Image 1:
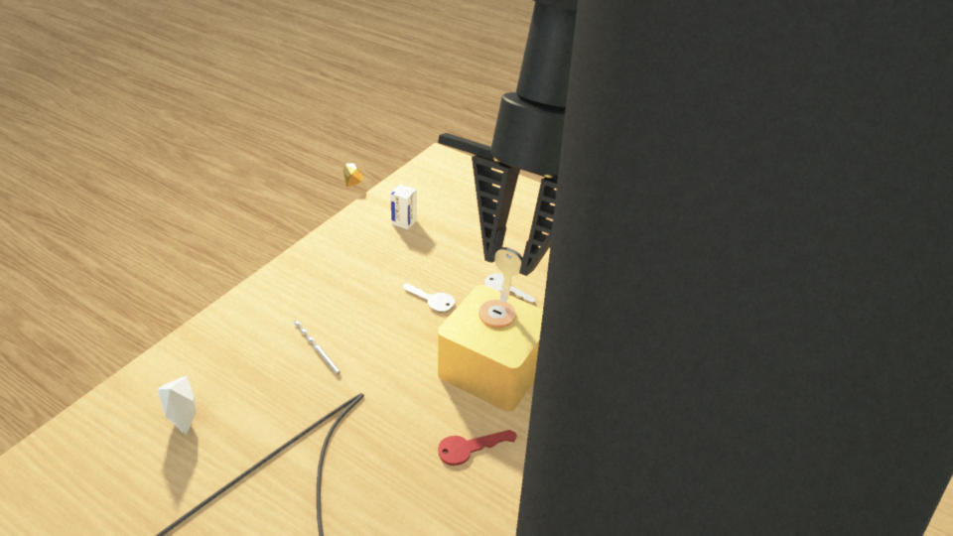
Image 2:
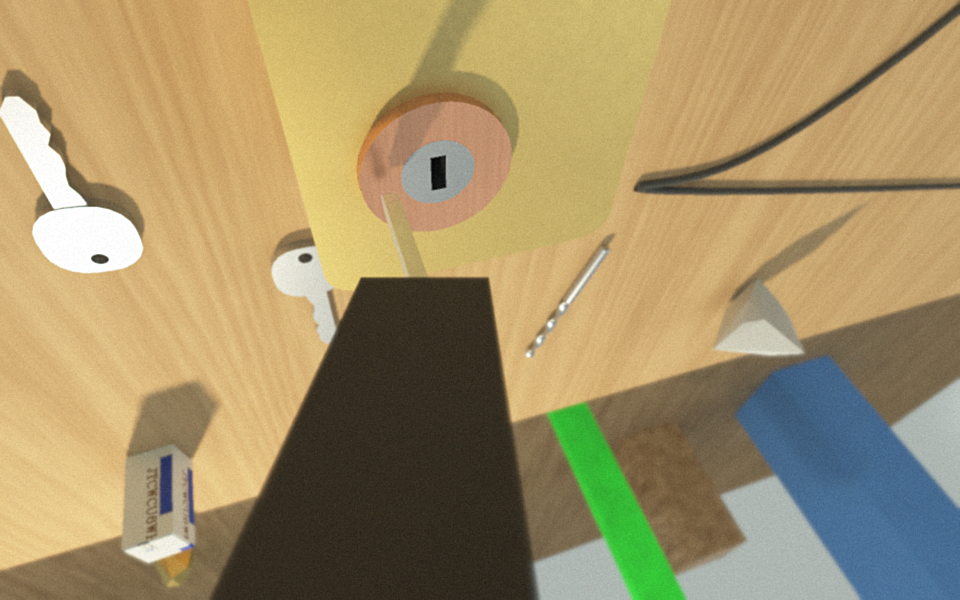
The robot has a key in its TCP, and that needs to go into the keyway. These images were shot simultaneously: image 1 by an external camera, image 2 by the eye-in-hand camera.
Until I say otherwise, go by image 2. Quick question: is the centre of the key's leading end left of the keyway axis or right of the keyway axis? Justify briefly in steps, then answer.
Tip at (388, 198), keyway at (438, 173)
Gap along the axis ≈ 3.2 mm
Pushed straight in, it lands at (384, 185)
Its miss has a component of 54.9 px left
Scale that way ≈ 6.21 px/mm
Offset = 54.9 / 6.21 = 8.8 mm
=> Left

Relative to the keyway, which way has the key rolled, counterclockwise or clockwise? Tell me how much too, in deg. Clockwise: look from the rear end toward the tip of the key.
2° counterclockwise

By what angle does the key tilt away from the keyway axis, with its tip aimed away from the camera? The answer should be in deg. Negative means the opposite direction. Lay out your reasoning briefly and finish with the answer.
If it were straight, the key would be seen about 42° from end-on
It's seen about 40° from end-on
Its rear end leans 42 - 40 = 2° towards the camera, so its tip points away from the camera
=> +2

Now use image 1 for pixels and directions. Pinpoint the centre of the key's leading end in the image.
(503, 300)

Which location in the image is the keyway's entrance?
(497, 312)

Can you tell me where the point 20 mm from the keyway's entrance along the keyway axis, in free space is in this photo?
(499, 290)

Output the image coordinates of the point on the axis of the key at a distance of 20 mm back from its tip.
(506, 279)

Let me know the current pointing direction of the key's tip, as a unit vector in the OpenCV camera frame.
[-0.08, 0.76, 0.64]

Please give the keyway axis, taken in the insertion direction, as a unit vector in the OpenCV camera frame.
[-0.04, 0.76, 0.65]

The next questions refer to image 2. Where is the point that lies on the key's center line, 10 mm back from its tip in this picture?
(403, 240)

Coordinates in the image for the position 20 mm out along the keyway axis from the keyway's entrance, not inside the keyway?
(478, 259)

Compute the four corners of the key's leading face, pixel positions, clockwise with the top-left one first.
(380, 194), (395, 191), (396, 201), (382, 204)

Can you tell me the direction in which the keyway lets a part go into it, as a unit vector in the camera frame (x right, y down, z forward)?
[-0.33, -0.75, 0.58]

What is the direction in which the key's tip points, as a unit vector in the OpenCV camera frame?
[-0.31, -0.73, 0.61]

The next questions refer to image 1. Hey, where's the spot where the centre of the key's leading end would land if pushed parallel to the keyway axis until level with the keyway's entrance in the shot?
(503, 304)

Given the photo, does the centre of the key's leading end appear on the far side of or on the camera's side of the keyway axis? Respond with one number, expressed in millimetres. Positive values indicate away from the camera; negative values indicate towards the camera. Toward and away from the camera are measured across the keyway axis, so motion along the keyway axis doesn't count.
+8.3

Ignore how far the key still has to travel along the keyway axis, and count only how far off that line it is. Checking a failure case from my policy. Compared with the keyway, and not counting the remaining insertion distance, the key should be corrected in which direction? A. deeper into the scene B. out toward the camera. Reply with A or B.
B
